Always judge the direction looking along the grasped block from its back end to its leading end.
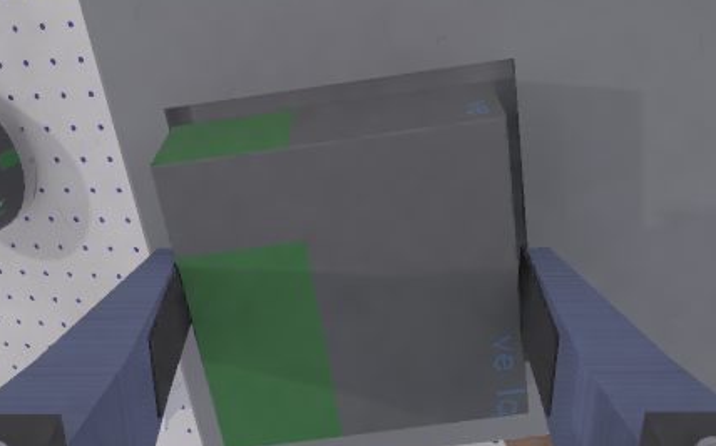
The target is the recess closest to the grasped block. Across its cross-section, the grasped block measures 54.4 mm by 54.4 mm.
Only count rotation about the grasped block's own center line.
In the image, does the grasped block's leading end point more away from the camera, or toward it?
Away
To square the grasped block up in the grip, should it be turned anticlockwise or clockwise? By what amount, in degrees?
8 degrees clockwise
